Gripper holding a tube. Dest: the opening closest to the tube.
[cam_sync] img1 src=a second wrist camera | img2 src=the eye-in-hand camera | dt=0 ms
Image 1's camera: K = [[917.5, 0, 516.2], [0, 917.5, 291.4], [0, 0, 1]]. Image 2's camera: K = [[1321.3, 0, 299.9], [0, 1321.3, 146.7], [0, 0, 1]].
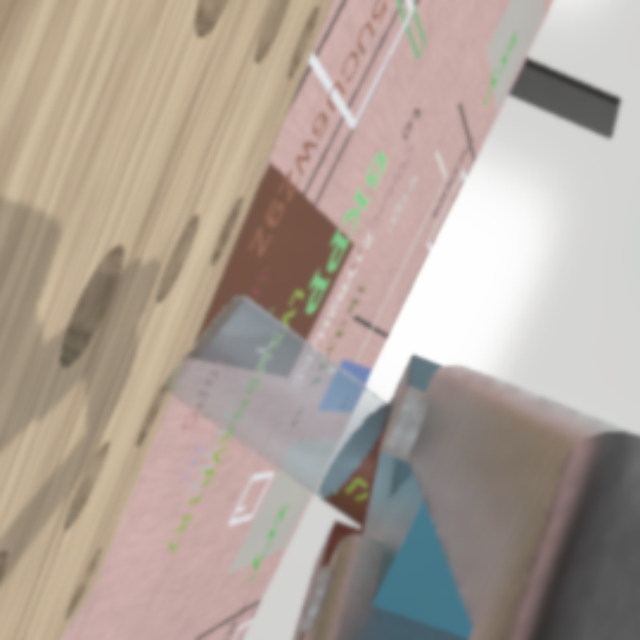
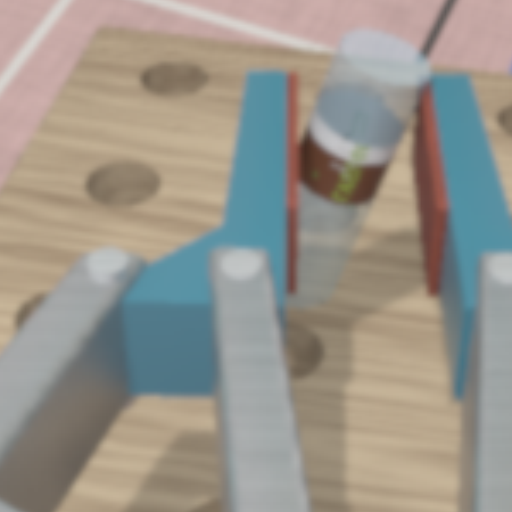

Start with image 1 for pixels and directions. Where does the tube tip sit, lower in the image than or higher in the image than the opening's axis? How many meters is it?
Higher, 0.0009 m

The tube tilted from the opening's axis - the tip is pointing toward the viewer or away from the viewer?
Toward

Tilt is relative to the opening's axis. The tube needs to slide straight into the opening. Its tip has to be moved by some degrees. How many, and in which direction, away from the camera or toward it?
7 degrees, away from the camera.

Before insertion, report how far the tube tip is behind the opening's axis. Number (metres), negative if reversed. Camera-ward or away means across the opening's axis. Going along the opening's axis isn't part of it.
0.0049

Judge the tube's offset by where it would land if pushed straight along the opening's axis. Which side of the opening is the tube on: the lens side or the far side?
the far side

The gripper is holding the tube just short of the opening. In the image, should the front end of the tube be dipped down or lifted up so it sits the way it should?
down

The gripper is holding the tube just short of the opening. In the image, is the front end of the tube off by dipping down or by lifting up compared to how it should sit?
up
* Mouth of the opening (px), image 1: (93, 306)
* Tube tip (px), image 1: (200, 338)
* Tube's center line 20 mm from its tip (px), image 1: (343, 441)
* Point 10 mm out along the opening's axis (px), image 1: (187, 342)
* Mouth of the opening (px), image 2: (280, 350)
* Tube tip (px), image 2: (290, 280)
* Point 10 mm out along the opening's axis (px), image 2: (281, 303)
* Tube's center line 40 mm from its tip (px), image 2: (378, 75)
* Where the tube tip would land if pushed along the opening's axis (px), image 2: (289, 329)
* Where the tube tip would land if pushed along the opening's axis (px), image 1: (106, 302)

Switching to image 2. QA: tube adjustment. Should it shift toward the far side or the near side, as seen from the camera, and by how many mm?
Near side, 4.8 mm

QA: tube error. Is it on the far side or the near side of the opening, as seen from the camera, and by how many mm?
Far side, 4.8 mm
